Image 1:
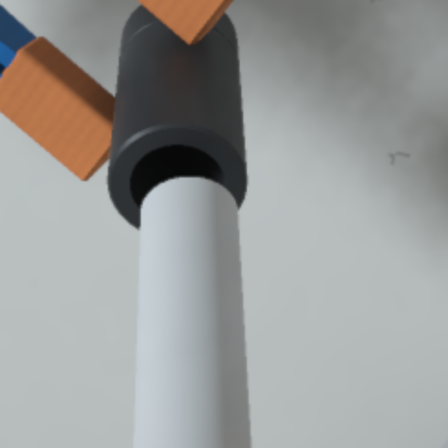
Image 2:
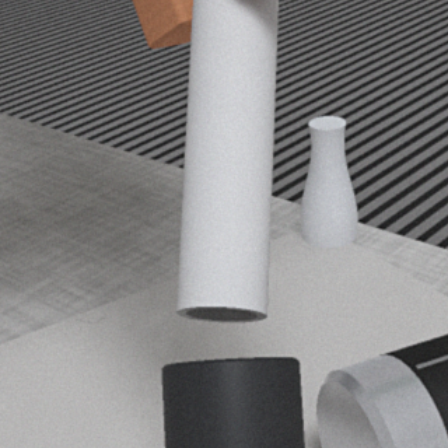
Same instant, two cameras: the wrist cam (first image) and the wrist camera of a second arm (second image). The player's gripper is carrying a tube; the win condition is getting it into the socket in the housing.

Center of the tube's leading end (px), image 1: (189, 214)
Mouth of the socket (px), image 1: (177, 185)
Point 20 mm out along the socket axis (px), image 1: (175, 292)
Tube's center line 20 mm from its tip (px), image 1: (191, 346)
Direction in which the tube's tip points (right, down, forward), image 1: [-0.03, -0.68, 0.74]
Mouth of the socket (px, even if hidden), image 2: (230, 362)
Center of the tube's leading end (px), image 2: (221, 314)
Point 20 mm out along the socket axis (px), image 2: (221, 197)
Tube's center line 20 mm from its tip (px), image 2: (228, 157)
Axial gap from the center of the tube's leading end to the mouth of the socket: 5.8 mm
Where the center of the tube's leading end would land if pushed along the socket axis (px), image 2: (224, 362)
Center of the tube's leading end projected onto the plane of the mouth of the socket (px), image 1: (189, 185)

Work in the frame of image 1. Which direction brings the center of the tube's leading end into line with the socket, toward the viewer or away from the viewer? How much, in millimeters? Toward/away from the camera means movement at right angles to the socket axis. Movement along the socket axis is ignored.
0.0 mm

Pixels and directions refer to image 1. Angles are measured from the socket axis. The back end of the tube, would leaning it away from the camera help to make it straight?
No

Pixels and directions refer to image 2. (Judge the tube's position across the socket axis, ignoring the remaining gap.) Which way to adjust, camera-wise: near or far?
Near.

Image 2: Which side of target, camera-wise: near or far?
Far.
